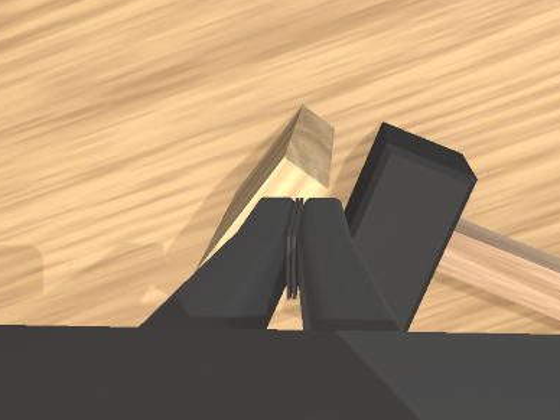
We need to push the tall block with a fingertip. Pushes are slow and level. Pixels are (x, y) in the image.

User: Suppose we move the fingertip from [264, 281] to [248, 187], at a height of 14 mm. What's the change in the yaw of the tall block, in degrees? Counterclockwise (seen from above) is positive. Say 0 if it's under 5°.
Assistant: -23

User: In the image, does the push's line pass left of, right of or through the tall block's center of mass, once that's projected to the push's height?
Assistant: Left of it

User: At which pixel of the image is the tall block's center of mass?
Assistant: [274, 191]

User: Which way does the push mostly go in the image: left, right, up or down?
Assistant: up
